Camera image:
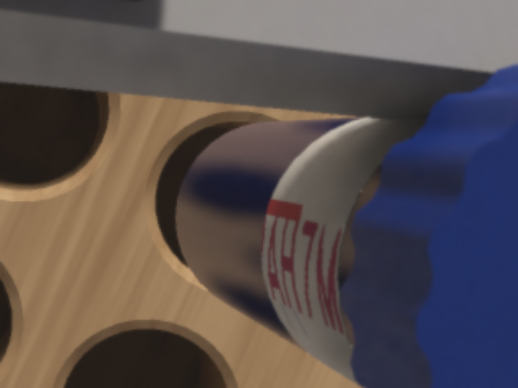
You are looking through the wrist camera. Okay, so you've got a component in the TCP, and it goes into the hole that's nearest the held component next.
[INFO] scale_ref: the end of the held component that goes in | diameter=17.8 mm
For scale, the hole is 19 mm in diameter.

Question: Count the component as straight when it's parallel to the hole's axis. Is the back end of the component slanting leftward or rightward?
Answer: It slants rightward.
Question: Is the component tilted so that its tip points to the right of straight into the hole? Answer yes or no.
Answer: no
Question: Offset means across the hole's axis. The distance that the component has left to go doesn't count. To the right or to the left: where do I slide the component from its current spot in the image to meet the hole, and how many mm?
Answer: To the right, 1.4 mm
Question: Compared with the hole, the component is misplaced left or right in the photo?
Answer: Left
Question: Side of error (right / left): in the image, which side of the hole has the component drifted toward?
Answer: Left
